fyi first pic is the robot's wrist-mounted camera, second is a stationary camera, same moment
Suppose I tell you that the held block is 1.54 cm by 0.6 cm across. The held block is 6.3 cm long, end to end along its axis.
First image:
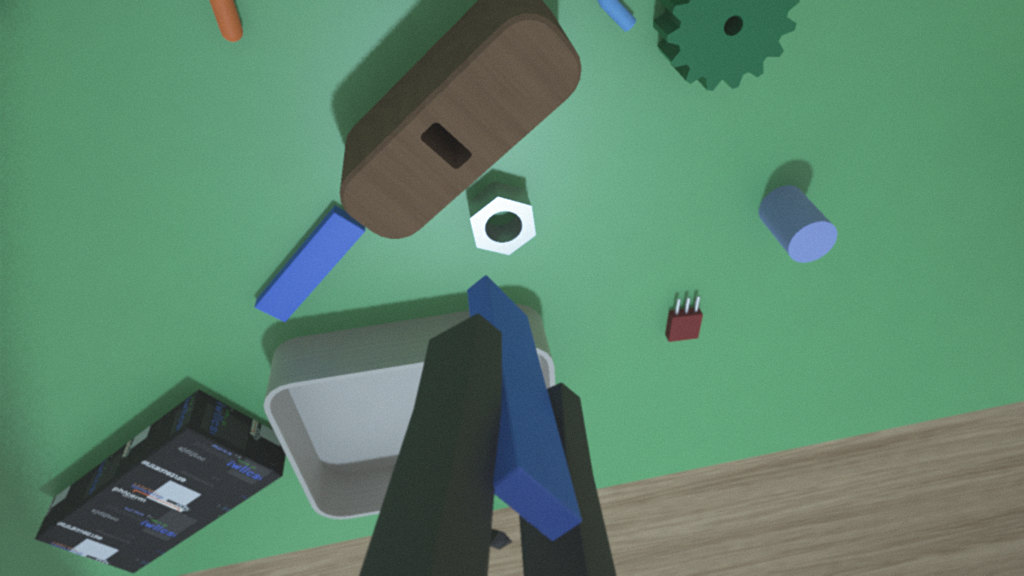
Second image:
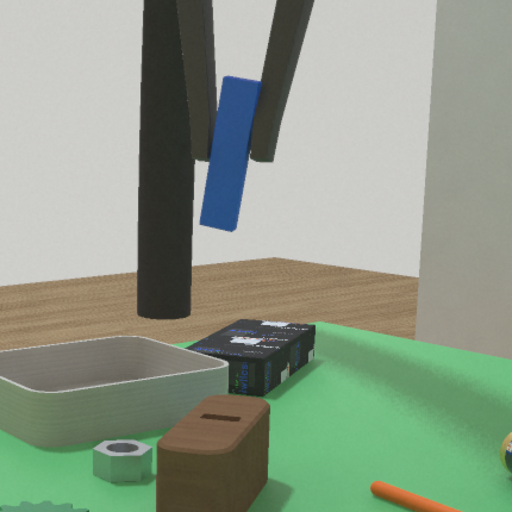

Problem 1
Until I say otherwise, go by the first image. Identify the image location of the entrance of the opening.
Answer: [446, 146]
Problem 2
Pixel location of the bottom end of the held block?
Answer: [497, 303]
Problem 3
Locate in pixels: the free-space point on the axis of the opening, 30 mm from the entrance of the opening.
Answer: [453, 192]
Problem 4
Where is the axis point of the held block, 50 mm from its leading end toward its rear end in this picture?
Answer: [525, 447]
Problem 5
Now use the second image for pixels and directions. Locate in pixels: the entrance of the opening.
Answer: [220, 417]
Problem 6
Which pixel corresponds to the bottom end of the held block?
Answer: [217, 227]
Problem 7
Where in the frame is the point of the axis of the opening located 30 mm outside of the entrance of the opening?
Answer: [222, 353]
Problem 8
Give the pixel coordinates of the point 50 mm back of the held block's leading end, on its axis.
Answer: [237, 111]
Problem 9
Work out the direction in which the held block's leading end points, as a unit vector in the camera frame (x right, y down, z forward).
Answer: [-0.11, 0.92, 0.38]
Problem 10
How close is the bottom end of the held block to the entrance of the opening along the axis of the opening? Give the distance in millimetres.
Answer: 87.1 mm
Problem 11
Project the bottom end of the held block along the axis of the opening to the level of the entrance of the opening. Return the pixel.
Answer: [212, 421]
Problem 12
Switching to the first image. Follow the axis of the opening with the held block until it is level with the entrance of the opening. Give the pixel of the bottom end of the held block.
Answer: [465, 135]
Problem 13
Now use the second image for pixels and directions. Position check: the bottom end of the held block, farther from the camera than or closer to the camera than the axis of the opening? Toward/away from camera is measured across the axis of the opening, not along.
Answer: closer
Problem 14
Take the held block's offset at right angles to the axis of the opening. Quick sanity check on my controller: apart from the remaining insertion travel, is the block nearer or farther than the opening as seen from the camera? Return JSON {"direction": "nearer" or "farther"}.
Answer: {"direction": "nearer"}
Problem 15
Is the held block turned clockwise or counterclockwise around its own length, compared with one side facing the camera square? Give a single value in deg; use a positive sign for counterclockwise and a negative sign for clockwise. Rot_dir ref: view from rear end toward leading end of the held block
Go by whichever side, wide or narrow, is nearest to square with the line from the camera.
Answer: -16
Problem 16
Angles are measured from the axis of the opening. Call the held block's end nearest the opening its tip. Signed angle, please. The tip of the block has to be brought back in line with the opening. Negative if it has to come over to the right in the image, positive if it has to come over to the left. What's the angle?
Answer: -8°
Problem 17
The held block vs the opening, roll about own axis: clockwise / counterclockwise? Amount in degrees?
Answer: clockwise, 3°
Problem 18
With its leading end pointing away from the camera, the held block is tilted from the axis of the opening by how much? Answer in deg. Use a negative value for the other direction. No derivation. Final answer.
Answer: 9
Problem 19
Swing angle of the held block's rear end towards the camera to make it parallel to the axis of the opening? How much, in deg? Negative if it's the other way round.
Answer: -9
